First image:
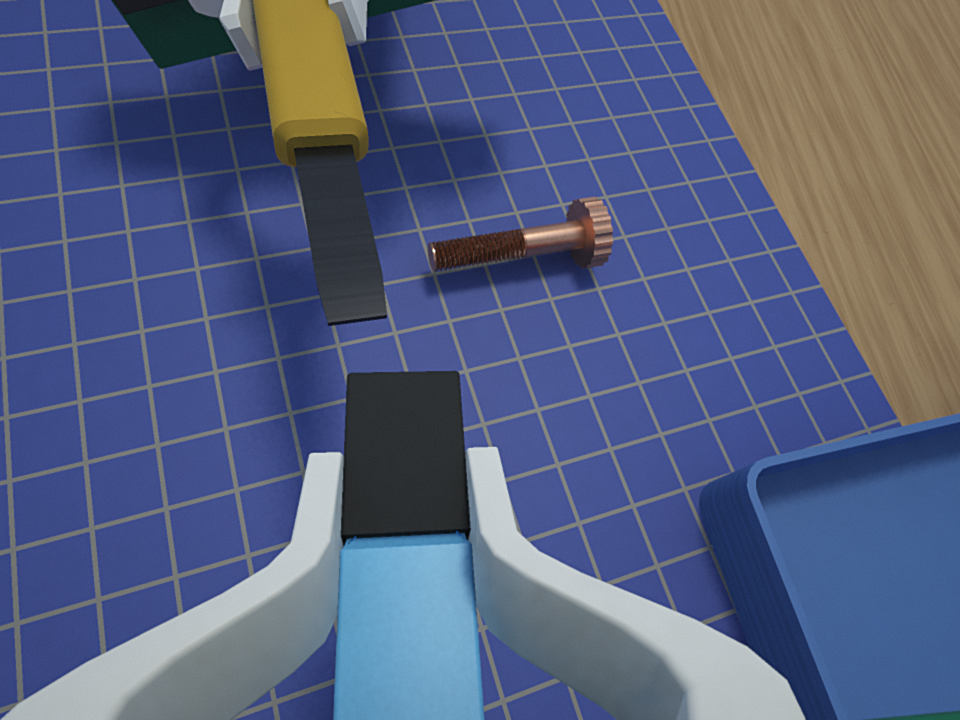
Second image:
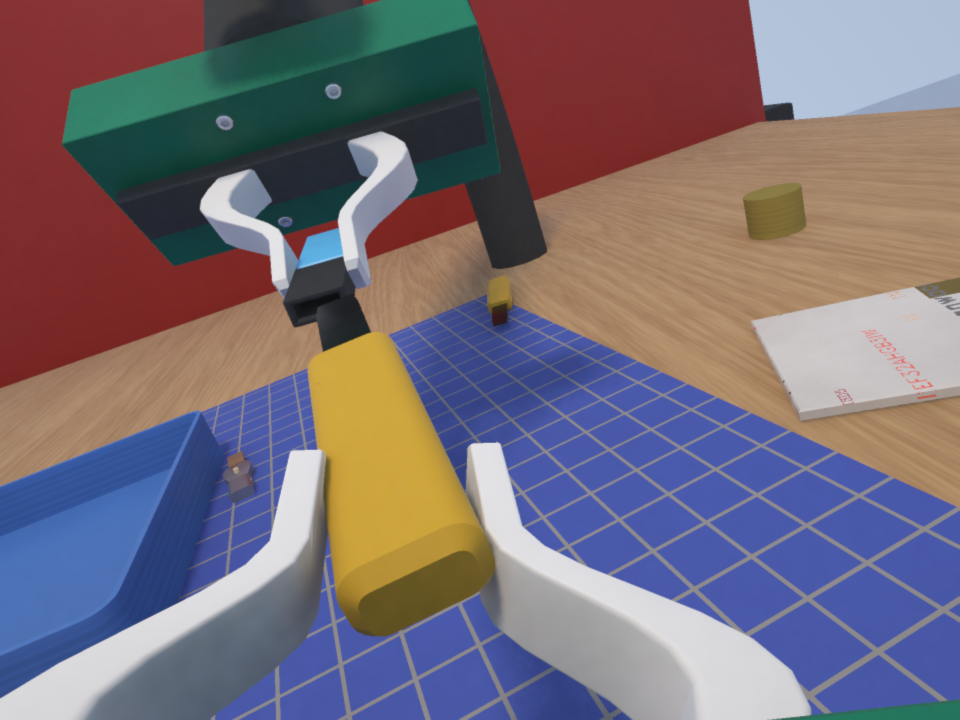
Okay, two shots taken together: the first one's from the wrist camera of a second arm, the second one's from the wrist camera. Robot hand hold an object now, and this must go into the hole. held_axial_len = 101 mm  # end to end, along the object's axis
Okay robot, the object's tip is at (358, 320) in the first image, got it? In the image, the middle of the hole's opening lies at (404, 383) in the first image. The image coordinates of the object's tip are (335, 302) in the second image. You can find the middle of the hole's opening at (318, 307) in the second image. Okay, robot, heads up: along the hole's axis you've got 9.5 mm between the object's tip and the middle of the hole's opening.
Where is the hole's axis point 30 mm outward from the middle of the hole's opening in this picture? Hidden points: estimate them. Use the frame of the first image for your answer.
(401, 239)
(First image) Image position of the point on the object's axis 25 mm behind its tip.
(334, 203)
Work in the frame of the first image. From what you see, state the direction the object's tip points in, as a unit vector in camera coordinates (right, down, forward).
[0.26, 0.85, -0.47]
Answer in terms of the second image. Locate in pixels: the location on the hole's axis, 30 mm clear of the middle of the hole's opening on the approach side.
(304, 360)
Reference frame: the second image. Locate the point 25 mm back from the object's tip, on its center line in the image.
(346, 338)
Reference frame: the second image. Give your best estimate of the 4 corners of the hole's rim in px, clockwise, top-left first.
(292, 306), (338, 293), (343, 307), (298, 320)
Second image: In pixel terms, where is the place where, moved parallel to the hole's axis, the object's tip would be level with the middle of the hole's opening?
(338, 287)
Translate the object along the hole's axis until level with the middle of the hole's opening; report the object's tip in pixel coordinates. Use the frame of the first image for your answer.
(356, 372)
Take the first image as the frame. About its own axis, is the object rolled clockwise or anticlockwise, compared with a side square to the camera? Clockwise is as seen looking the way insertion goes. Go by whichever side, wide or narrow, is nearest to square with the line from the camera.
anticlockwise
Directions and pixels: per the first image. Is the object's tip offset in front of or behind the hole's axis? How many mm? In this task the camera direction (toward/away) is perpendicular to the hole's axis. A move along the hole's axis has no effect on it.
3 mm in front
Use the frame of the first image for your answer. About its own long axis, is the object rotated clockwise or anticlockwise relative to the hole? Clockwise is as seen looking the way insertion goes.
anticlockwise
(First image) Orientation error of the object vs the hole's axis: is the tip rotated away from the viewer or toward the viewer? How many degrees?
1° away
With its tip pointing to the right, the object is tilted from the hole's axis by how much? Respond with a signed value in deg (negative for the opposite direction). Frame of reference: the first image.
11
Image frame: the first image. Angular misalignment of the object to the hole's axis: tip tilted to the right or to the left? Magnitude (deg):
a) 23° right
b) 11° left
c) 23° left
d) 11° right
d
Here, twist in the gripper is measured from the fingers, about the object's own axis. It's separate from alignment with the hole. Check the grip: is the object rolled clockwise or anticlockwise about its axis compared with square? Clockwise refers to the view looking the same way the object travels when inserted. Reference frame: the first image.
anticlockwise
